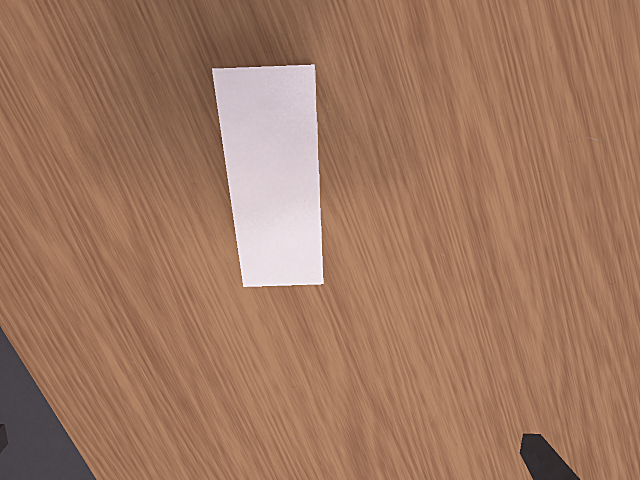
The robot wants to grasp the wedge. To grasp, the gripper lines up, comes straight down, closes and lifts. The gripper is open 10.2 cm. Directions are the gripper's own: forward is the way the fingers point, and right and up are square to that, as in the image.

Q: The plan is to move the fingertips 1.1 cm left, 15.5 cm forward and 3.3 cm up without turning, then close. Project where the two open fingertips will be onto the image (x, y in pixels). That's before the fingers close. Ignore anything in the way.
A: [168, 157] and [381, 162]

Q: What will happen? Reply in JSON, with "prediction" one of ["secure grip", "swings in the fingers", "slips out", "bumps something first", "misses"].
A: {"prediction": "secure grip"}

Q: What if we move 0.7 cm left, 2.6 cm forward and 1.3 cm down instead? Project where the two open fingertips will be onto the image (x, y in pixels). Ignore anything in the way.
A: [50, 407] and [447, 414]

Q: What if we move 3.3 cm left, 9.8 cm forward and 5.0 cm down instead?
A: [89, 373] and [334, 378]
